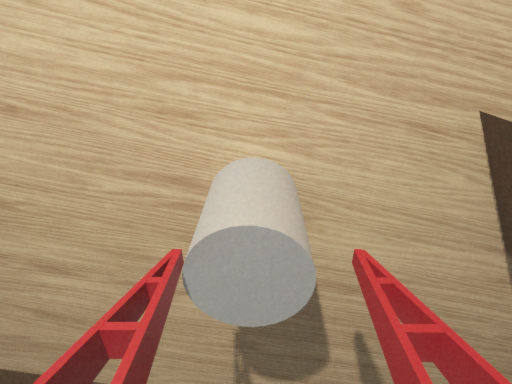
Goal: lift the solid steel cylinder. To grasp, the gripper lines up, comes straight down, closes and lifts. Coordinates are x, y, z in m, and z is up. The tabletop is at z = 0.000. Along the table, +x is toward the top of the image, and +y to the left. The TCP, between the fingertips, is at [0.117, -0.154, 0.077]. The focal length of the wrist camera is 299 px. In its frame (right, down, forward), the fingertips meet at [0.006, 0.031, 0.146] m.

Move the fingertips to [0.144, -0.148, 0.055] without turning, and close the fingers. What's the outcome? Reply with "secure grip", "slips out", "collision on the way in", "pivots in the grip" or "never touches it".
slips out

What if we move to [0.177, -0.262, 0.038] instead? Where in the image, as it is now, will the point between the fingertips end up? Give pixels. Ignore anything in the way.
[480, 116]

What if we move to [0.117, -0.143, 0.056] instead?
[246, 231]

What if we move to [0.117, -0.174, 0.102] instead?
[317, 297]

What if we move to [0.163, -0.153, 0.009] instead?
[264, 126]
